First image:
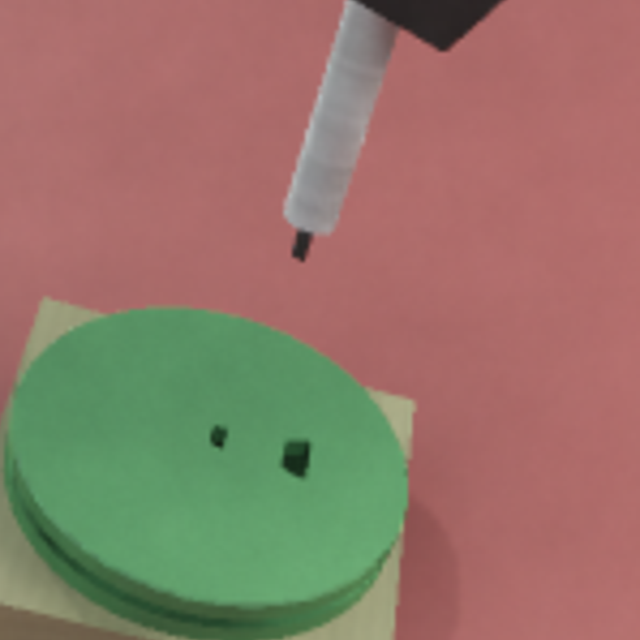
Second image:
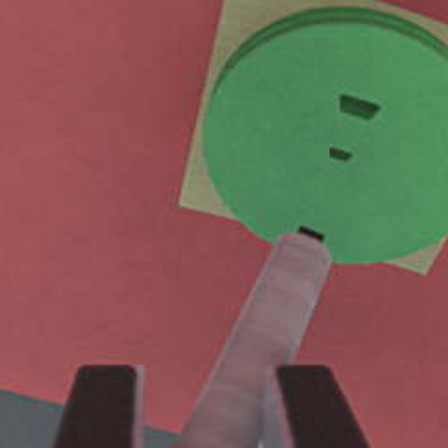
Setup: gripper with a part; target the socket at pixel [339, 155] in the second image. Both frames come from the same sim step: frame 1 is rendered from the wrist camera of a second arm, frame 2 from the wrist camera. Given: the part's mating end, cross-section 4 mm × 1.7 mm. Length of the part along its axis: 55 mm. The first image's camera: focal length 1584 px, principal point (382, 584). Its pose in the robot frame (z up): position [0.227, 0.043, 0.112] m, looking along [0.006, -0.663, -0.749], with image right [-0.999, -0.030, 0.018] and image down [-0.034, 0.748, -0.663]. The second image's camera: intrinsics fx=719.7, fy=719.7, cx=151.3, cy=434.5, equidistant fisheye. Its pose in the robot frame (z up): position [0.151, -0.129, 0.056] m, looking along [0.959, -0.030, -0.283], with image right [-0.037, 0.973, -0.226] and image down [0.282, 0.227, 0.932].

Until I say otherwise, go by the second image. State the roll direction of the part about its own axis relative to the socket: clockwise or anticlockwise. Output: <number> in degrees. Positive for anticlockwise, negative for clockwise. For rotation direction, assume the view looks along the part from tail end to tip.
1

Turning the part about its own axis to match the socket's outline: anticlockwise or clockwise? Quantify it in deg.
clockwise, 1 degree

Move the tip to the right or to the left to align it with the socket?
right

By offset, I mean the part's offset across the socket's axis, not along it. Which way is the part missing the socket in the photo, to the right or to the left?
It's missing it to the left.

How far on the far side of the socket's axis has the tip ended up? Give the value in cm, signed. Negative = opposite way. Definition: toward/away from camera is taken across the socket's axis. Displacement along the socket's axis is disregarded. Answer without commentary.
-0.42

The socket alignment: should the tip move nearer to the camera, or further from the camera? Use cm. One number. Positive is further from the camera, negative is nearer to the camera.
0.42

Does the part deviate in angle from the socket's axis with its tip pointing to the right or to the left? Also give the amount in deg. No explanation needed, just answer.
right, 12 degrees

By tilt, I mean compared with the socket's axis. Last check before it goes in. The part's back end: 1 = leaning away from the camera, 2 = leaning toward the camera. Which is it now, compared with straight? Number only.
2

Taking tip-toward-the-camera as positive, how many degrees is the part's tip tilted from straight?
-4 degrees
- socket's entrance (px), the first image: (218, 436)
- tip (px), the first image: (298, 253)
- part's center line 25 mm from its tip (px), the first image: (359, 59)
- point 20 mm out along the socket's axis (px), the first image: (253, 325)
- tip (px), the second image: (311, 234)
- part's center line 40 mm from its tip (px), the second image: (222, 434)
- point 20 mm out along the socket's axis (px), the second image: (338, 222)
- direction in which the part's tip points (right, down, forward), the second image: [0.40, -0.75, 0.53]
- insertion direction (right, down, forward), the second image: [0.20, -0.82, 0.54]
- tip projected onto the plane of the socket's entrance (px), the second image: (317, 134)
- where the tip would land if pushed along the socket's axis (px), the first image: (245, 416)

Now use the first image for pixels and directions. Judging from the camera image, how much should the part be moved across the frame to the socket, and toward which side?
2.5 mm toward the left

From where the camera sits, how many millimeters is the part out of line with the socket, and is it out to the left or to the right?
2.5 mm, to the right
